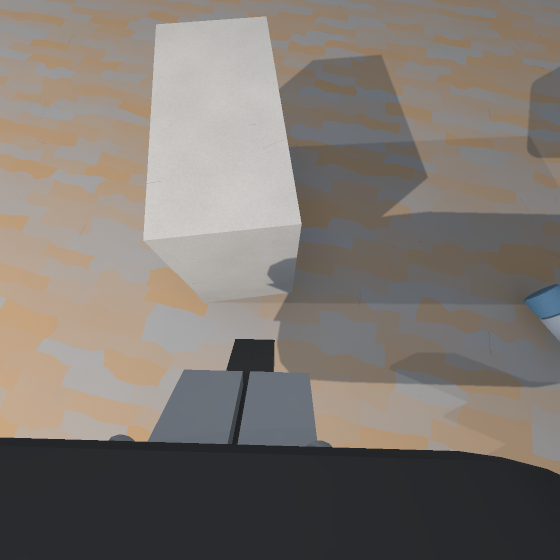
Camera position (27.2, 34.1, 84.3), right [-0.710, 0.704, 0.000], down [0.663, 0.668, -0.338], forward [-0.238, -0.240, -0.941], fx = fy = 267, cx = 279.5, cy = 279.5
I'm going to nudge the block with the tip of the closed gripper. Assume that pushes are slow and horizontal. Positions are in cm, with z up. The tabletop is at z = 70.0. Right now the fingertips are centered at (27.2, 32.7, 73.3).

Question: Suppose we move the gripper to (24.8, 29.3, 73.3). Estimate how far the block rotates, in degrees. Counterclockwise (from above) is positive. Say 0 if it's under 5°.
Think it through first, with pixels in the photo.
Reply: The push goes from (255, 349) to (243, 255).
In the photo, it goes mostly up.
The center of mass is at (232, 175). Projected to the push's height, it's at (233, 179).
The push's line passes through the center of mass.
Pushing up, through the center of mass, slides it with almost no turn.
Answer: 0
